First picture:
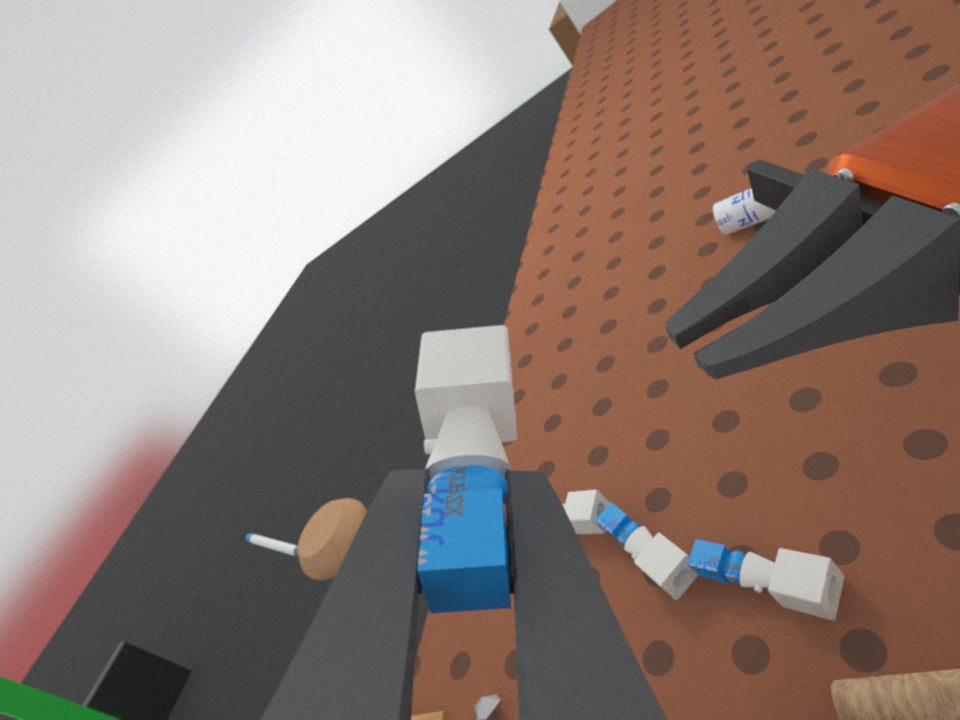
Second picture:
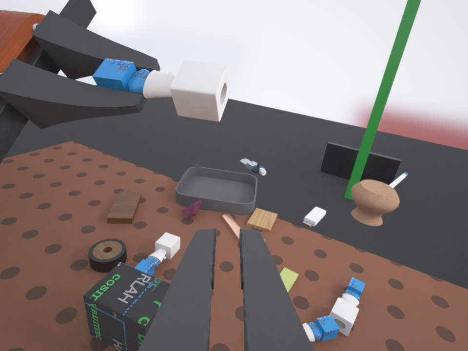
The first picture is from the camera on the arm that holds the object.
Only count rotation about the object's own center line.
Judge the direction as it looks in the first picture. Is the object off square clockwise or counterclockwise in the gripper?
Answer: Counterclockwise
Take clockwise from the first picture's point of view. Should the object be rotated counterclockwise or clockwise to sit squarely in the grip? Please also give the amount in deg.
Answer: Clockwise, 7.1°
